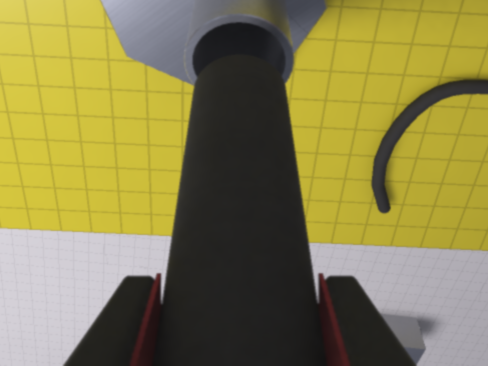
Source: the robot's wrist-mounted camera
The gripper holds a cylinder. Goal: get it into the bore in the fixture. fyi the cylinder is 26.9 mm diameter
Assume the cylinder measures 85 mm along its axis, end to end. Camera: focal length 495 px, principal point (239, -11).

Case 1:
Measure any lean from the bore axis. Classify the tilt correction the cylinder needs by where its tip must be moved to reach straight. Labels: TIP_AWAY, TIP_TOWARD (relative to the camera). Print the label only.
TIP_TOWARD

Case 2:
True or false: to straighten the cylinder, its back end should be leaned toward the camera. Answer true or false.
false

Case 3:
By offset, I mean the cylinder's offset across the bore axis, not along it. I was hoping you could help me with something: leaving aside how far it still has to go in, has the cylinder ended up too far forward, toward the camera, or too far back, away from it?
back

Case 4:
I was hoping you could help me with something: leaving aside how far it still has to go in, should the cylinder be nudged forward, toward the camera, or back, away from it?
forward

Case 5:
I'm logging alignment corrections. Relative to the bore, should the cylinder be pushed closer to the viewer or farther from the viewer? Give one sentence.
It should be pushed closer to the viewer.
